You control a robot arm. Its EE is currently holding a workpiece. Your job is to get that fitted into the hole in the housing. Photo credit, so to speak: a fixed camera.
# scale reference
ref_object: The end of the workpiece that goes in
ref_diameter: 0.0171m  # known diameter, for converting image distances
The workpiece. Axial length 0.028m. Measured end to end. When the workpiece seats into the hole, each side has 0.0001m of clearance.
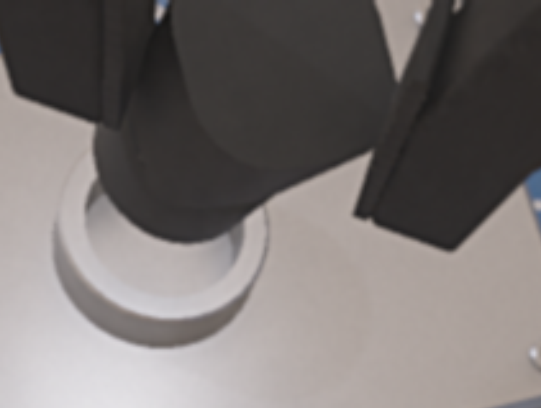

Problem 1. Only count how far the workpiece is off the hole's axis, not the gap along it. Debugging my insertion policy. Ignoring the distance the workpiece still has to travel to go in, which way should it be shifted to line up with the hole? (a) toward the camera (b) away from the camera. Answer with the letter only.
b
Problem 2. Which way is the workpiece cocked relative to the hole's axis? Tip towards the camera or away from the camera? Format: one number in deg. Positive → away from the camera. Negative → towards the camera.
2.5
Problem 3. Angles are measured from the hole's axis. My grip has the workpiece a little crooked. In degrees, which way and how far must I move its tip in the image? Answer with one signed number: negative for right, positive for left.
-13.3°
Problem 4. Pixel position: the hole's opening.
(165, 221)
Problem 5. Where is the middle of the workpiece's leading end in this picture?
(173, 161)
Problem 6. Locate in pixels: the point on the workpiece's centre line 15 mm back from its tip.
(230, 109)
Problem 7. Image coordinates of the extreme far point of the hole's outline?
(187, 151)
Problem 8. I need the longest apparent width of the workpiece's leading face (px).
171
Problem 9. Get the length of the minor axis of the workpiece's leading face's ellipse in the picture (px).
145
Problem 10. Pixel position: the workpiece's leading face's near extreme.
(149, 235)
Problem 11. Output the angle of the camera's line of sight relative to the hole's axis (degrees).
25.2
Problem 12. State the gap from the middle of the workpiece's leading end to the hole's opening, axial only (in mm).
17.1
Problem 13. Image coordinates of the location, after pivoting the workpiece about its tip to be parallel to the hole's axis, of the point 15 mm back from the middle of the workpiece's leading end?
(196, 88)
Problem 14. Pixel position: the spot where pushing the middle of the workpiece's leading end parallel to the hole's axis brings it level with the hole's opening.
(152, 232)
